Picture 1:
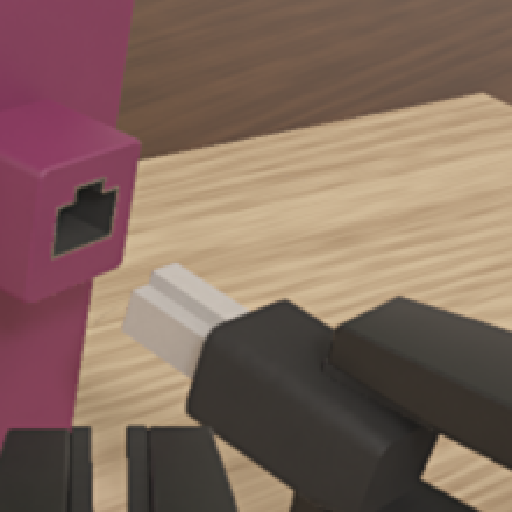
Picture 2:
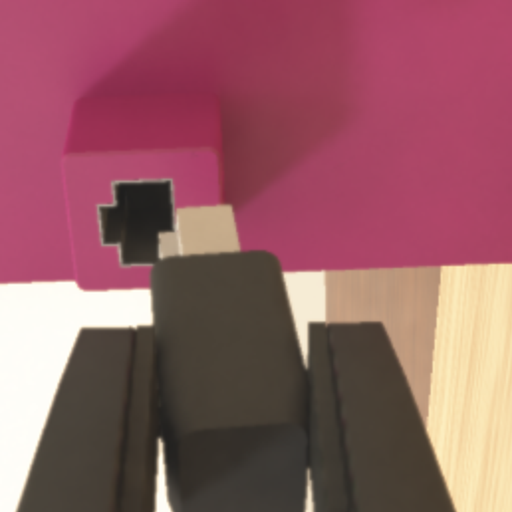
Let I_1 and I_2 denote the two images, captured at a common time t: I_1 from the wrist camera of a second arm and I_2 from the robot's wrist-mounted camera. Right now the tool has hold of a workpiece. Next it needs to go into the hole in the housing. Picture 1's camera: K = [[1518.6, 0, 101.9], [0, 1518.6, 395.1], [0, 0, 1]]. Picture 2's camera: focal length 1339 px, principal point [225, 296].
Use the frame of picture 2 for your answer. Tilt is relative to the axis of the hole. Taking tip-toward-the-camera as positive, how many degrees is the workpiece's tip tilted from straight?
2 degrees
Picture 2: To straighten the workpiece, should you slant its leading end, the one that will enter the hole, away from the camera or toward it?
away
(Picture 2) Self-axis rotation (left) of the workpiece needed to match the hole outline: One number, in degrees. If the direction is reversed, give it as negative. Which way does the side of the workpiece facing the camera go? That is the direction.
+2
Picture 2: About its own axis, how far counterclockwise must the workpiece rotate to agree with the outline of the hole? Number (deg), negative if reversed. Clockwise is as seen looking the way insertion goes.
+2
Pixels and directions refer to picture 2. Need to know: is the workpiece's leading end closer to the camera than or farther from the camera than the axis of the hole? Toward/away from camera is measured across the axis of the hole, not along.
Closer
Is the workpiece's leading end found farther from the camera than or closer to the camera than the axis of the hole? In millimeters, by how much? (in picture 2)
4 mm closer
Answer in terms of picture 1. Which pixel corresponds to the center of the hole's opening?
[85, 222]
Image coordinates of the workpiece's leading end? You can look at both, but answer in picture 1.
[153, 299]
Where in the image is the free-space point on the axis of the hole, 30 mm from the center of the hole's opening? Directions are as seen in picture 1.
[258, 309]
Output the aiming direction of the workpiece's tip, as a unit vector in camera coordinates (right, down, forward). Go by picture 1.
[-0.71, -0.52, 0.48]
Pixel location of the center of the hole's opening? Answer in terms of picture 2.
[145, 223]
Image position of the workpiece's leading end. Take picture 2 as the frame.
[204, 246]
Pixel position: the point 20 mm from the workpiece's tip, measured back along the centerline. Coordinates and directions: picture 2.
[220, 344]
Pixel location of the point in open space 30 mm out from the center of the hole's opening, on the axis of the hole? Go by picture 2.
[134, 356]
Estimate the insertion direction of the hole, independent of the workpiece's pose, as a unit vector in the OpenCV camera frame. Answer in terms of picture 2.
[-0.01, -0.54, 0.84]
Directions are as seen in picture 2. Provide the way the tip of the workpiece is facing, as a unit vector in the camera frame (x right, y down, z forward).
[-0.10, -0.57, 0.82]
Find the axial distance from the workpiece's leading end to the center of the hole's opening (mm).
11
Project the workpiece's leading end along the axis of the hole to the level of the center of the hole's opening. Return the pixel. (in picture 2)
[205, 201]
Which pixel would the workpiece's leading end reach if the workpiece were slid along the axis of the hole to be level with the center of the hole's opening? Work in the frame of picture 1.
[91, 267]
